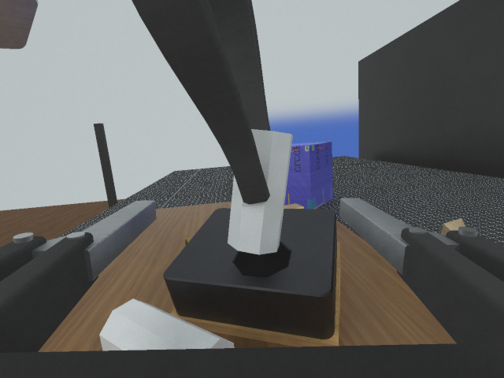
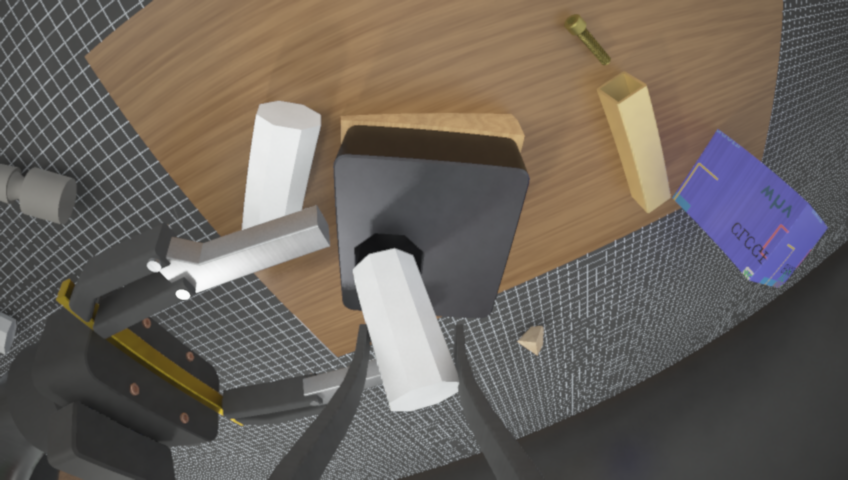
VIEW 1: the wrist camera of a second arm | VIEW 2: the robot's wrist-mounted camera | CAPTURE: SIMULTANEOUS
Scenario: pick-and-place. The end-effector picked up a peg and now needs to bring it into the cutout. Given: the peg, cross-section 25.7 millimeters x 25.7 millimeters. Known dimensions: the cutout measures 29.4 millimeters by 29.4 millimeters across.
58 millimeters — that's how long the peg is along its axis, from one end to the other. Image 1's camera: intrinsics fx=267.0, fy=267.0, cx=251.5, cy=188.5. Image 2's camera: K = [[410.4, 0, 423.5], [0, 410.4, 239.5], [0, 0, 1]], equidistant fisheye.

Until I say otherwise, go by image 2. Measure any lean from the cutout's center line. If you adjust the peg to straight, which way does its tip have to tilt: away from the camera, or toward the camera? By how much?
Away from the camera, 8 degrees
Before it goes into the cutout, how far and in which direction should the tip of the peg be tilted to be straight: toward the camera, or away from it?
8° away from the camera
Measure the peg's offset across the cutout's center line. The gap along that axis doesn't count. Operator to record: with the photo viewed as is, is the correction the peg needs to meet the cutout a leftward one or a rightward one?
Rightward
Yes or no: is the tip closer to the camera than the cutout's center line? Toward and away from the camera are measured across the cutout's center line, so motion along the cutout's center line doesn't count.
yes
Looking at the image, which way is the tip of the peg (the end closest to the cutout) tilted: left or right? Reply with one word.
left
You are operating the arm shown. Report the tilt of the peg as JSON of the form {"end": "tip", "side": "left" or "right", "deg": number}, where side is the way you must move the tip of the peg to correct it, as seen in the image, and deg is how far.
{"end": "tip", "side": "right", "deg": 20}
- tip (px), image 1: (253,244)
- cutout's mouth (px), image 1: (262,256)
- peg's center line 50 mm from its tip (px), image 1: (264,148)
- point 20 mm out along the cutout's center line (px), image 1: (256,224)
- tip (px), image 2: (383,270)
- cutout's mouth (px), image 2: (388,260)
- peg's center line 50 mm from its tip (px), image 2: (418,377)
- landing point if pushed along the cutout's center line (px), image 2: (385,255)
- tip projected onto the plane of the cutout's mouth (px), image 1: (256,257)
